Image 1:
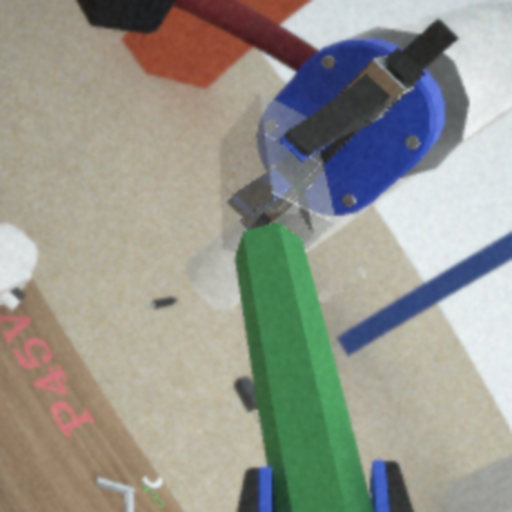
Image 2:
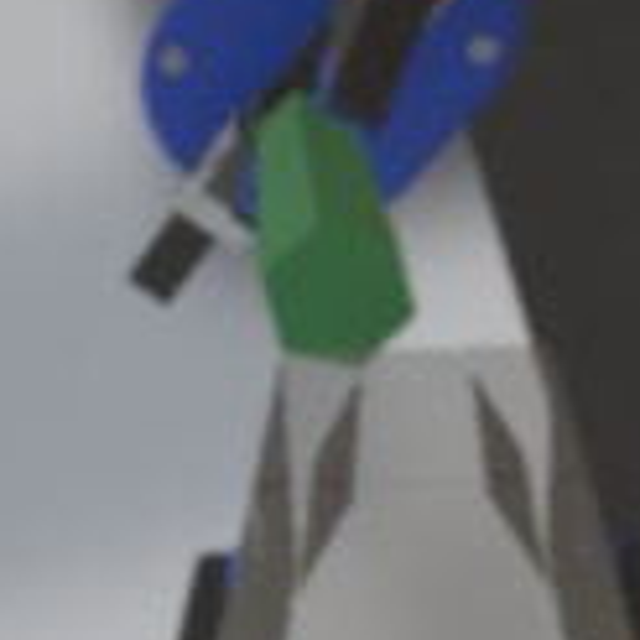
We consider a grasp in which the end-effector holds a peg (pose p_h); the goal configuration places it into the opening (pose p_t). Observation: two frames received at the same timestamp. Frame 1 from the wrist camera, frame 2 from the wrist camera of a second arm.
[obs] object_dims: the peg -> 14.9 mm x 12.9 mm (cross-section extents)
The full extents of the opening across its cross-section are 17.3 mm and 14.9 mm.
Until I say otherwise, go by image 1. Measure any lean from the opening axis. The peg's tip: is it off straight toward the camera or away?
Away, by 5°.
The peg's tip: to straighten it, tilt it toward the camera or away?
Toward, by 5°.
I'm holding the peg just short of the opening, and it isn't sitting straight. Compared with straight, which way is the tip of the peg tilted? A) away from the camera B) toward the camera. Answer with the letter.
A
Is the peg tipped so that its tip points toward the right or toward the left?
Its tip points toward the left.
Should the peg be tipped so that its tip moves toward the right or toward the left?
Its tip should move toward the right.
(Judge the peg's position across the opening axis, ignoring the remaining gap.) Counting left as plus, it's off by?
3 mm
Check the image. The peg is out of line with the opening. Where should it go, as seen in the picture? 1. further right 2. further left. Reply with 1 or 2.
1
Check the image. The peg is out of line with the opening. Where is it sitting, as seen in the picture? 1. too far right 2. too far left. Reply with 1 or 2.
2
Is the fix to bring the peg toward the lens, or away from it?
Away from the lens, 11 mm.
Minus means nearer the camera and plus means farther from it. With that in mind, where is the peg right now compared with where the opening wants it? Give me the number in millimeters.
-11 mm
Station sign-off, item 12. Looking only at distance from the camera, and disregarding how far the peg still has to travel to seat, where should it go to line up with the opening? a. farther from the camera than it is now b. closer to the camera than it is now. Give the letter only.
a
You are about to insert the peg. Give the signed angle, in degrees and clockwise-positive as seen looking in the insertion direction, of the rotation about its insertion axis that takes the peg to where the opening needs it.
+18°
